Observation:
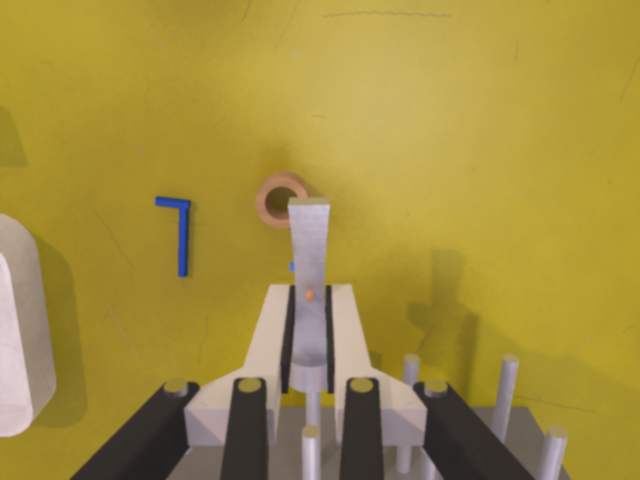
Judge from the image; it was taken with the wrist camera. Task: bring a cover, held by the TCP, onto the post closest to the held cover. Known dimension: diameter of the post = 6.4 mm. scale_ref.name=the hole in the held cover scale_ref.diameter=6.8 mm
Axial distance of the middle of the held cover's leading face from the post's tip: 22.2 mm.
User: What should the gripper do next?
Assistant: It's lined up and straight, so slide it straight on.
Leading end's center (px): (311, 377)
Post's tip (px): (311, 431)
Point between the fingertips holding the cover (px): (310, 297)
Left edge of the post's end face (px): (301, 431)
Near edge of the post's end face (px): (311, 438)
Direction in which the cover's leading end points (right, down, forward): [0.00, 0.93, 0.36]
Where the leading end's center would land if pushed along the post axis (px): (311, 431)
